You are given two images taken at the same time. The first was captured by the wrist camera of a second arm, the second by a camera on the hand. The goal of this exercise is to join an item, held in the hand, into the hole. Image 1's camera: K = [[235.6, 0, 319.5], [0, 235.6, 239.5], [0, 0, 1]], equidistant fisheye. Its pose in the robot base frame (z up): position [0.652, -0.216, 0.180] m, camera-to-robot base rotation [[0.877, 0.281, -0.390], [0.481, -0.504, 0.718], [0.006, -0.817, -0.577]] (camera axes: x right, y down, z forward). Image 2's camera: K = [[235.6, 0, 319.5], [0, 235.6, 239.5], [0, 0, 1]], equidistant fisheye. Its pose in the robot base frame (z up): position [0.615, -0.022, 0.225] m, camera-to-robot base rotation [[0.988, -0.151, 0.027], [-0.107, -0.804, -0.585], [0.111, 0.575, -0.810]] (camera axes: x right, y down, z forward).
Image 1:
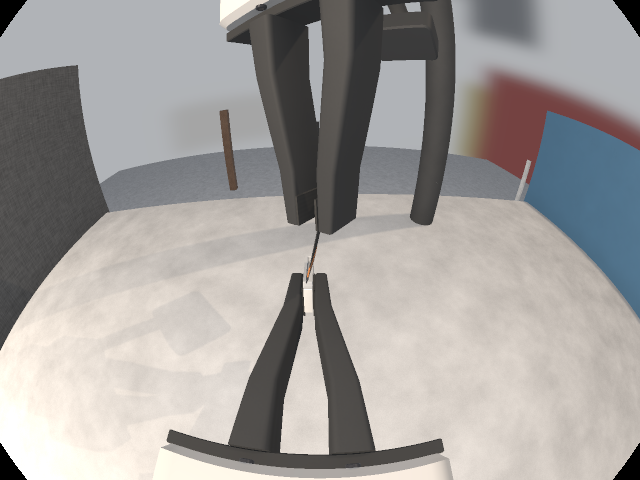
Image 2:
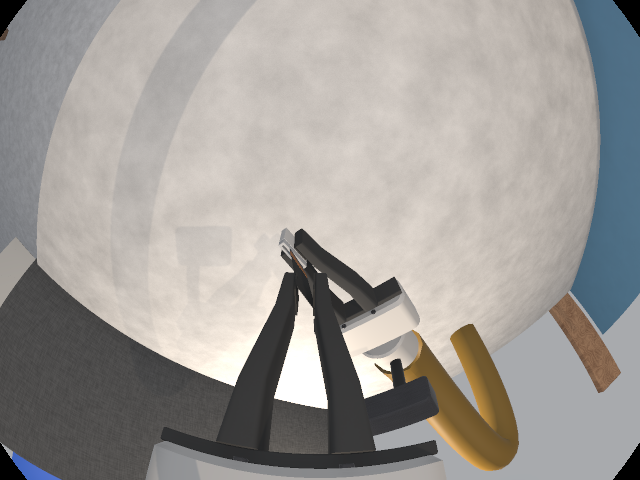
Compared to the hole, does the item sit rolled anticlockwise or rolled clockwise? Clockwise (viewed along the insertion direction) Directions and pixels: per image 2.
clockwise
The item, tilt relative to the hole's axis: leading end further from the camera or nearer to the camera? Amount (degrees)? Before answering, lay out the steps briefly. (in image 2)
If it were straight, the item would be seen about 35° from end-on
It's seen about 28° from end-on
Its tail end leans 35 - 28 = 7° nearer to the camera, so its leading end points further from the camera
Answer: further, 7 degrees
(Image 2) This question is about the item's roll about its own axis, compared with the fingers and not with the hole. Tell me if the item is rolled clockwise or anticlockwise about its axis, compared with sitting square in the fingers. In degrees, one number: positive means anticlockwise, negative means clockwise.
29
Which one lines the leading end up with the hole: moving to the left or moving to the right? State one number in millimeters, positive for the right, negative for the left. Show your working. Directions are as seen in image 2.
Leading end at (297, 260), hole at (292, 256)
Gap along the axis ≈ 0.6 mm
Pushed straight in, it lands at (298, 260)
Its miss has a component of 5.6 px to the right
Scale that way ≈ 1.35 px/mm
Offset = 5.6 / 1.35 = 4.1 mm
Answer: -4.1
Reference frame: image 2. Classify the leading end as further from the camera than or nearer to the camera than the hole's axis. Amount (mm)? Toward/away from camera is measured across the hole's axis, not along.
further, 2.9 mm
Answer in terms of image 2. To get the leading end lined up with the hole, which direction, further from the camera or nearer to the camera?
nearer
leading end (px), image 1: (310, 271)
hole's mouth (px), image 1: (308, 267)
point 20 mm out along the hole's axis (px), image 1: (307, 236)
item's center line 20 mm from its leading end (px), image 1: (316, 239)
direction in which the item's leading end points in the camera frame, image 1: [-0.19, 0.87, 0.46]
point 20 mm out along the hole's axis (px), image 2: (290, 273)
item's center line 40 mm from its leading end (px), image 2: (305, 291)
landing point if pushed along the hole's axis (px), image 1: (310, 272)
